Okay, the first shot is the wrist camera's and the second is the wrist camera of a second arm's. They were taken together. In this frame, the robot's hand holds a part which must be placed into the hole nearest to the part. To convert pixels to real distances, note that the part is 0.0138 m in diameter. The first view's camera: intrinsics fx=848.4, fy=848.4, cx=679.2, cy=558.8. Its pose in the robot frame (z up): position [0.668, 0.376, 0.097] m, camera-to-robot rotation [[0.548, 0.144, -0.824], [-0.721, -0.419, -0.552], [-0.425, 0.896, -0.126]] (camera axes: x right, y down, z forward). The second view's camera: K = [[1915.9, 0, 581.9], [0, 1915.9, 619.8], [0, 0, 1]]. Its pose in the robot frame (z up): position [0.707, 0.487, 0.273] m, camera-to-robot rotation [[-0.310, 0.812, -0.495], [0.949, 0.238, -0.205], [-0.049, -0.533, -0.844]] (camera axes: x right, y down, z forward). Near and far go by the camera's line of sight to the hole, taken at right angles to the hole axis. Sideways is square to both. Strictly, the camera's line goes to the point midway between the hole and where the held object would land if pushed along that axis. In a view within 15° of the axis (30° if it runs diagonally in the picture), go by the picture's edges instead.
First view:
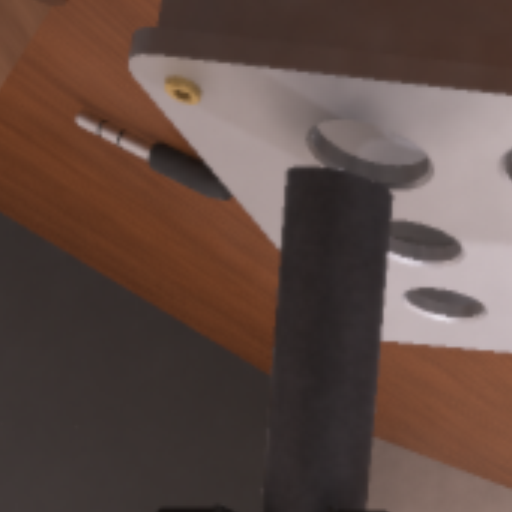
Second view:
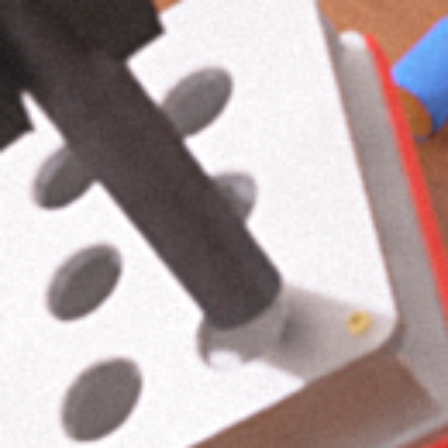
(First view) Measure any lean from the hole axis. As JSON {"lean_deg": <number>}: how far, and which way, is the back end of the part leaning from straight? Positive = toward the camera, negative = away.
{"lean_deg": -11}
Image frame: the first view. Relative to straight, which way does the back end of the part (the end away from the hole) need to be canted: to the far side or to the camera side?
Camera side
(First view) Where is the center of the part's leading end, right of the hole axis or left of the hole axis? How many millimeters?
left, 3.5 mm
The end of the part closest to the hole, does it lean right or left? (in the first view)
It leans left.
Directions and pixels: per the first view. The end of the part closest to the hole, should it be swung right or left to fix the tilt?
It should be swung right.
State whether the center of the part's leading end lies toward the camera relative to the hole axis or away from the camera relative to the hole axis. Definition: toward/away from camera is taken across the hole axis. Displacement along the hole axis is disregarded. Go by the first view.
away
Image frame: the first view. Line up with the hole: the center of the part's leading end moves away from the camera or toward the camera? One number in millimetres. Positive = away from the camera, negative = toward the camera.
-1.8
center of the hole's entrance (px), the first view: (371, 157)
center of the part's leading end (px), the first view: (341, 185)
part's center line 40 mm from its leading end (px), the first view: (318, 473)
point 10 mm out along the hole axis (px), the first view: (363, 225)
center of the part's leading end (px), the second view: (244, 296)
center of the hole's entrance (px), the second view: (238, 325)
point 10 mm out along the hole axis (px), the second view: (202, 289)
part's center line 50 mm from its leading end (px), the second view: (45, 37)
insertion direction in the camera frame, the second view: [0.40, 0.41, 0.82]
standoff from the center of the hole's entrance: 4.2 mm
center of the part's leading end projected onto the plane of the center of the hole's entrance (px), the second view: (259, 311)
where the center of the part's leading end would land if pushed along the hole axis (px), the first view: (344, 156)
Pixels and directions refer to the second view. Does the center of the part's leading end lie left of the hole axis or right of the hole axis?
right
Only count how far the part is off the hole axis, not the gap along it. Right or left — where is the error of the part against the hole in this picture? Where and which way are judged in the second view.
Right
